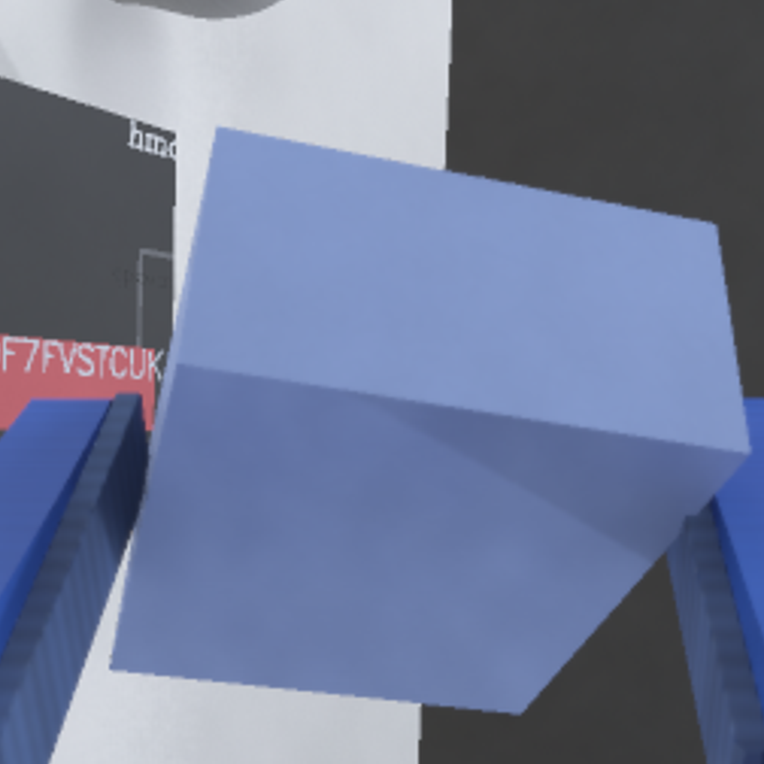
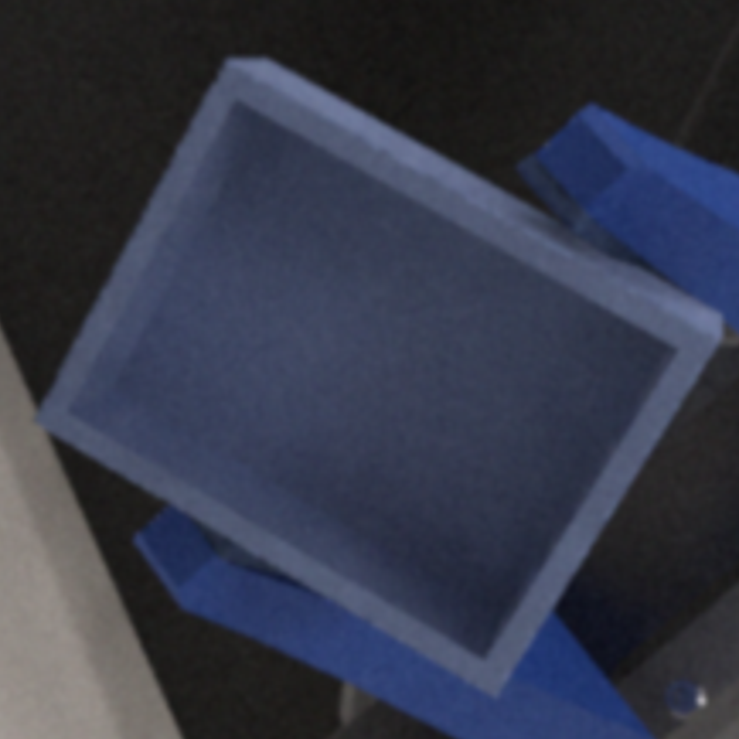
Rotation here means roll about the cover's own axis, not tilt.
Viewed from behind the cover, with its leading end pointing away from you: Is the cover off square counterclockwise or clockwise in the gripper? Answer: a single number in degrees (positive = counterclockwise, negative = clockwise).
-16
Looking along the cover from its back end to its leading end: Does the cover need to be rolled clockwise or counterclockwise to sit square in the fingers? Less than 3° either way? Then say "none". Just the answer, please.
Counterclockwise
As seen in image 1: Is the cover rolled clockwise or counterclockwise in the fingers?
Clockwise
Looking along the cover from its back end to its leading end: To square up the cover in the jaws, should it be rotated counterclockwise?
Yes
